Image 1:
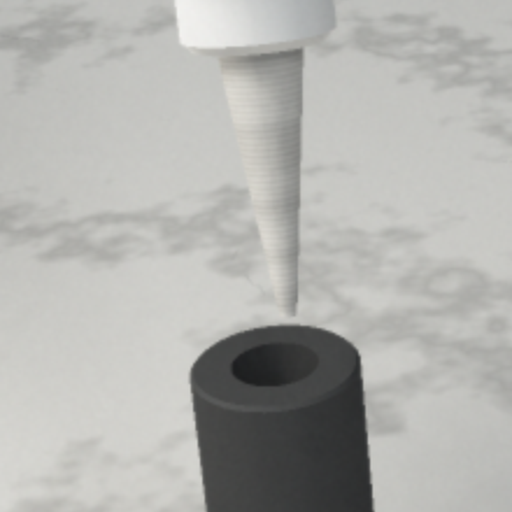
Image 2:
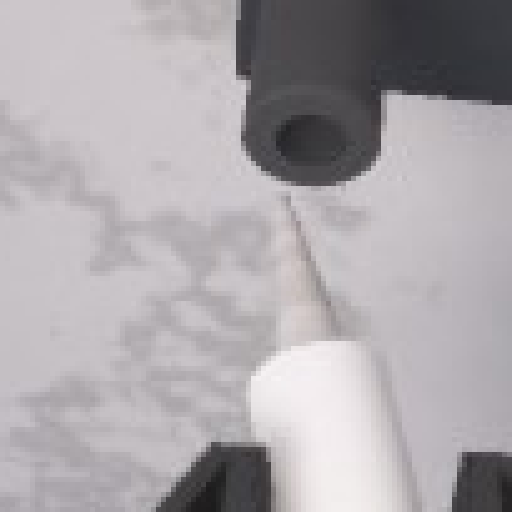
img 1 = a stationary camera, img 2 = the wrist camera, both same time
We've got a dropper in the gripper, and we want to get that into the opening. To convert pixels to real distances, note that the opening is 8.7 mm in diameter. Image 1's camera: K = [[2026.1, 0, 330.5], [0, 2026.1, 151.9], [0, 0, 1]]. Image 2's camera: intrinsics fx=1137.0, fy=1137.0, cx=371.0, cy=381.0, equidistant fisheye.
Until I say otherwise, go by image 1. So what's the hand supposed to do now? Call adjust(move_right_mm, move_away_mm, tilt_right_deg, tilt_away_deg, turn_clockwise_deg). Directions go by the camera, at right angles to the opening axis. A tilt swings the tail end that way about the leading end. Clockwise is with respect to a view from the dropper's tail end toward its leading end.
adjust(-1.8, 3.4, 0, -13, 0)
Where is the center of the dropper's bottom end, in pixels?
[288, 315]
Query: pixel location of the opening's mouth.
[274, 364]
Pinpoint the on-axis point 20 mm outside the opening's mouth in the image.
[255, 179]
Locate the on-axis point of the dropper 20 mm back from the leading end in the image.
[266, 110]
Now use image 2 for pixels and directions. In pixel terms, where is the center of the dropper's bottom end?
[280, 194]
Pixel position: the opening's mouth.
[311, 141]
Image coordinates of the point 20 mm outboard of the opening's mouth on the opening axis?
[300, 270]
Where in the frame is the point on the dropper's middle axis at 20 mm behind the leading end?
[307, 328]
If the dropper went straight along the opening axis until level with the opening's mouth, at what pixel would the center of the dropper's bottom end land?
[285, 152]
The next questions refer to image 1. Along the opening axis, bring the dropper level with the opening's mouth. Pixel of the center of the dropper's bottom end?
[294, 379]
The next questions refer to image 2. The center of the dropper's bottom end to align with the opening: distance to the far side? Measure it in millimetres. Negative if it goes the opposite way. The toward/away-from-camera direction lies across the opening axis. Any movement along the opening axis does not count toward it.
-2.3
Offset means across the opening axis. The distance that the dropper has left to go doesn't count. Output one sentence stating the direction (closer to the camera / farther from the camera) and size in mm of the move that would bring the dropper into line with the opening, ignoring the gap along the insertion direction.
Move it 2.3 mm closer to the camera.
